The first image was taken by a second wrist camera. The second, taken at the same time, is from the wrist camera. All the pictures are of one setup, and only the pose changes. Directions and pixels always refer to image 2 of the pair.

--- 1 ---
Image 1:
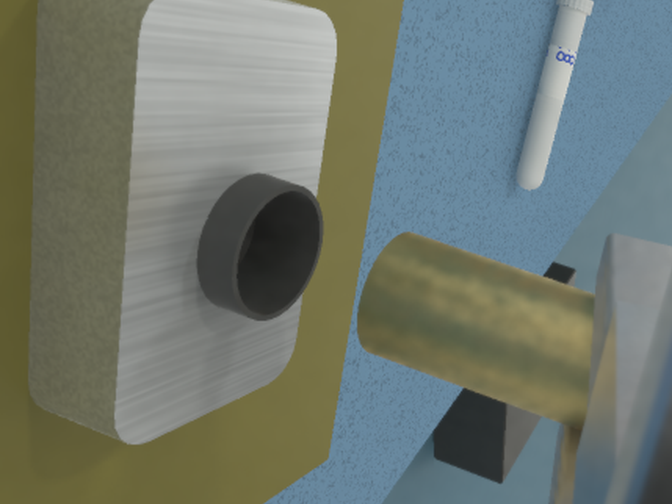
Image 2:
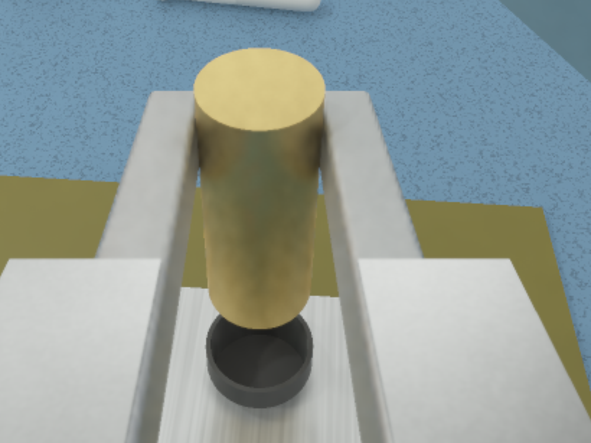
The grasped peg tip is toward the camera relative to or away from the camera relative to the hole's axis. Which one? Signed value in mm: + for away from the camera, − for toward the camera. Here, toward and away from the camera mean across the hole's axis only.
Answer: 0.0
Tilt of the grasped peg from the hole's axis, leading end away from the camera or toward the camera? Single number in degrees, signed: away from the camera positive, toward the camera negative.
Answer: 0
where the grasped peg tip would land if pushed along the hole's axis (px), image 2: [259, 343]

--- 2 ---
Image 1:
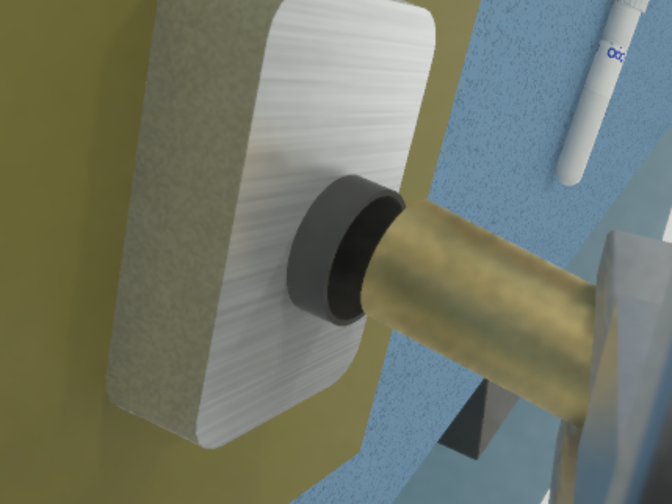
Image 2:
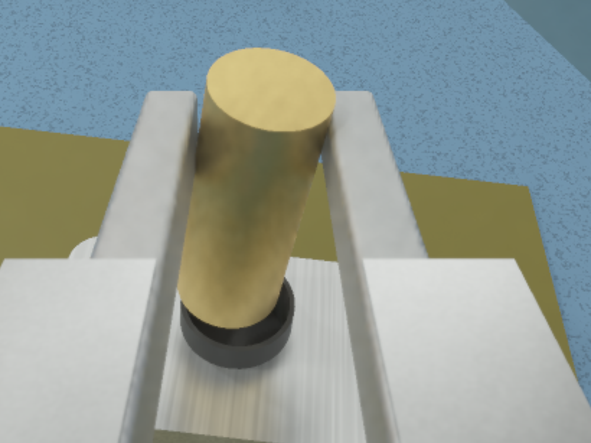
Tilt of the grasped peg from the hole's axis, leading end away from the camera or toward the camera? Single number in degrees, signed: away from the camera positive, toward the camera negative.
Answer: 0
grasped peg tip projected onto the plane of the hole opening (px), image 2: [226, 299]

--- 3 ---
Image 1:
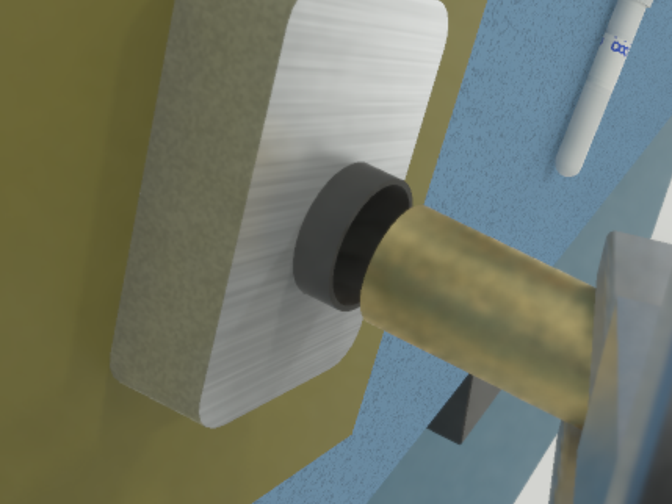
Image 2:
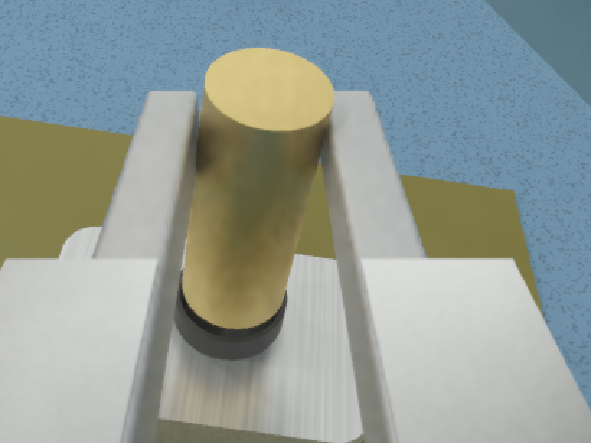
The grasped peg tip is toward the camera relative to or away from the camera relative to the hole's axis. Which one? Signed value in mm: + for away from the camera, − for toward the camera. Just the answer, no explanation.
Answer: -2.8
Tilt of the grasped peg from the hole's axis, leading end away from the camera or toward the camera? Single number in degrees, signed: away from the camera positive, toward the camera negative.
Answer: 0
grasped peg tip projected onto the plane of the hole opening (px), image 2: [230, 302]

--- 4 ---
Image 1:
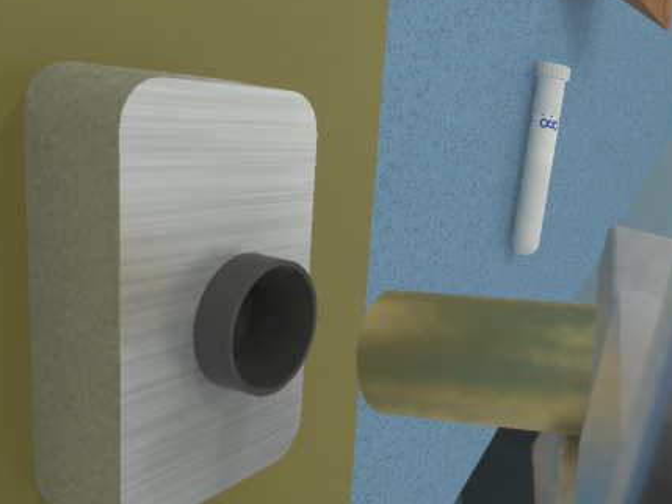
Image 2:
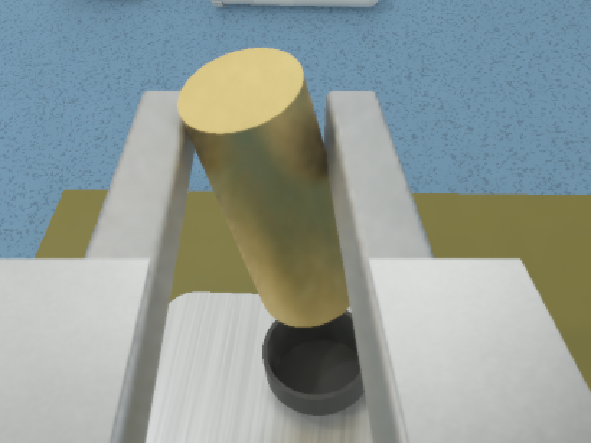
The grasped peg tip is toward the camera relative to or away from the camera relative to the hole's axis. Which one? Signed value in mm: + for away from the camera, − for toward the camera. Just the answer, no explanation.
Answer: 2.6
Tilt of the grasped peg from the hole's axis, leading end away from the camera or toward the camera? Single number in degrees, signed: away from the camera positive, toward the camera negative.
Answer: -1
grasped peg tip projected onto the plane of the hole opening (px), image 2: [317, 339]

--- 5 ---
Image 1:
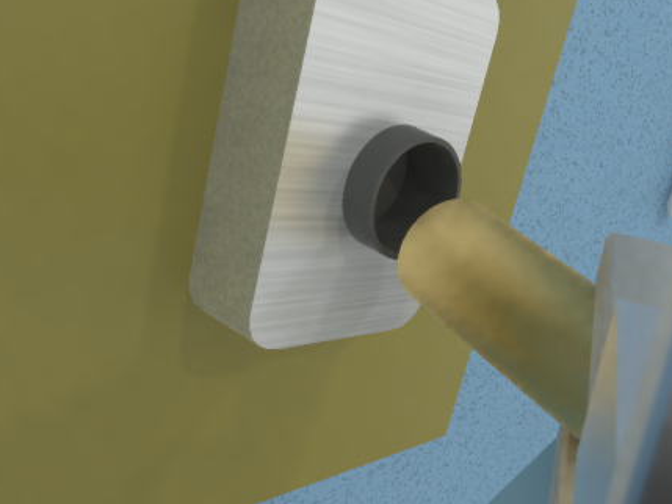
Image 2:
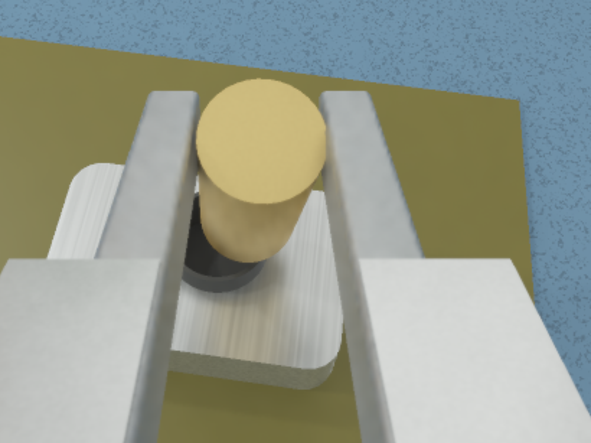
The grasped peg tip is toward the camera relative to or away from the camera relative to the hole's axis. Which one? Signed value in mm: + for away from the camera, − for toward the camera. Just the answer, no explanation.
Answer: -0.2
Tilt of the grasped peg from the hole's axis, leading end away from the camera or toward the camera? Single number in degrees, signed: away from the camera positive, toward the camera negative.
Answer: 14
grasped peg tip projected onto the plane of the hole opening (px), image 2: [247, 233]
